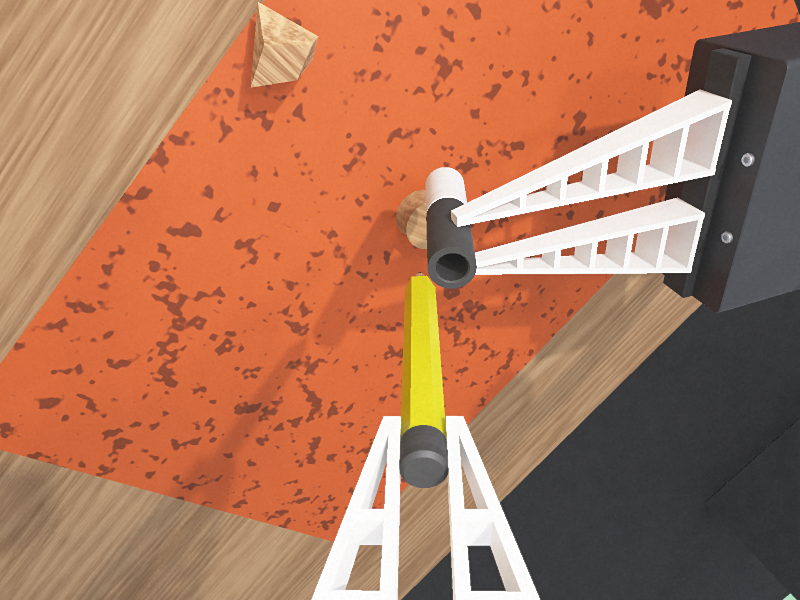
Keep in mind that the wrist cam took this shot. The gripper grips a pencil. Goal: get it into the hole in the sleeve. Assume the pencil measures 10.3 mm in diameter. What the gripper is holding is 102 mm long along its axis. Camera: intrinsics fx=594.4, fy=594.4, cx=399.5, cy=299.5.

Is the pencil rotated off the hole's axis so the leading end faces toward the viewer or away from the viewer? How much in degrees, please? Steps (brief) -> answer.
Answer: If it were straight, the pencil would be seen about 32° from end-on
It's seen about 24° from end-on
Its tail end leans 32 - 24 = 8° toward the viewer, so its leading end points away from the viewer
Final answer: 8° away
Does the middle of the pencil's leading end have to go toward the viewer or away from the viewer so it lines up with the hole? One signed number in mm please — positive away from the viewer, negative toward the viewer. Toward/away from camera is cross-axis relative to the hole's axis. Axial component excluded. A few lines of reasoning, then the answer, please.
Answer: Leading end at (419, 273), hole at (452, 268)
Gap along the axis ≈ 0.2 mm
Pushed straight in, it lands at (419, 272)
Its miss has a component of 3.0 px away from the viewer
Scale that way ≈ 2.36 px/mm
Offset = 3.0 / 2.36 = 1.3 mm
Final answer: -1.3
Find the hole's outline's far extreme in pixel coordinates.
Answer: (452, 281)
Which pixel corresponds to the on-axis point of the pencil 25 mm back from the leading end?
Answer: (420, 304)
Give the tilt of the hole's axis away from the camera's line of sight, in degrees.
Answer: 32
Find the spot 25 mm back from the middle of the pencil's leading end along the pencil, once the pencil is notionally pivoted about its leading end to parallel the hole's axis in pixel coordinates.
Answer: (420, 314)
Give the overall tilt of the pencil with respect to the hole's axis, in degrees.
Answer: 8
